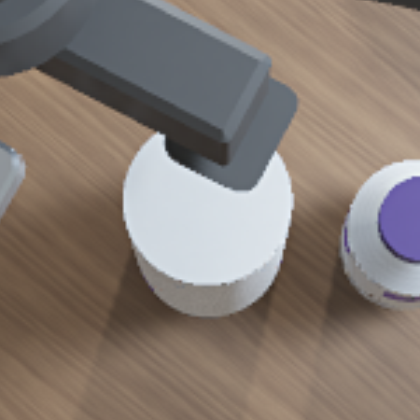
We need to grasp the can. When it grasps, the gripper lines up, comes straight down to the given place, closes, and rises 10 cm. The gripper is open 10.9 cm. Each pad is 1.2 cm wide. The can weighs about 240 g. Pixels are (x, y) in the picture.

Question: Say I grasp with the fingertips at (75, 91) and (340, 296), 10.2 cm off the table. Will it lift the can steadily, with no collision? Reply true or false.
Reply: true
